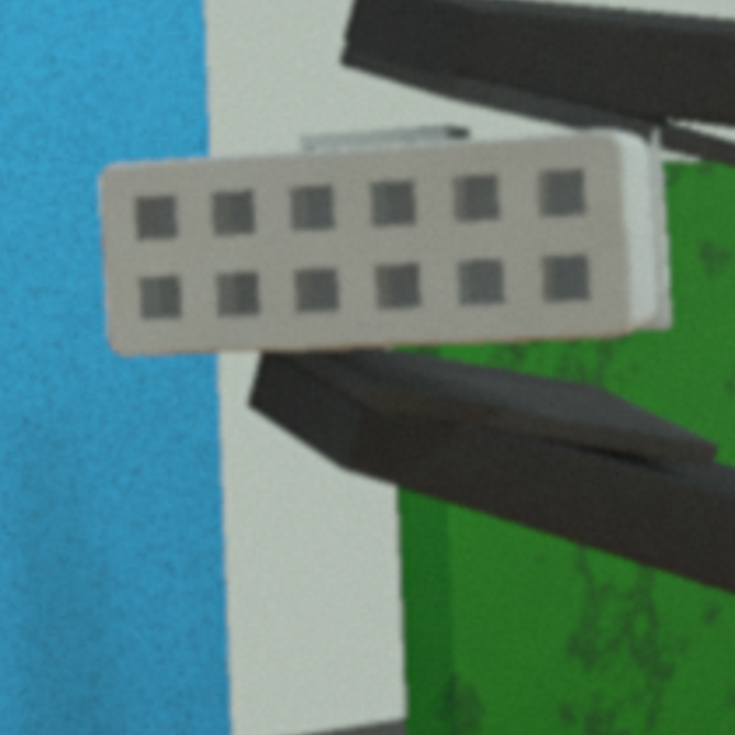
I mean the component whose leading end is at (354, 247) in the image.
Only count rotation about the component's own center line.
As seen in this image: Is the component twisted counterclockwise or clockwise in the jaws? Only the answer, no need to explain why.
Counterclockwise

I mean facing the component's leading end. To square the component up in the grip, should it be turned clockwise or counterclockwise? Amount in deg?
18.8° clockwise

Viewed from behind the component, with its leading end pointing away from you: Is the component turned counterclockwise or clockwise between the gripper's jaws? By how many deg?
18.8° clockwise
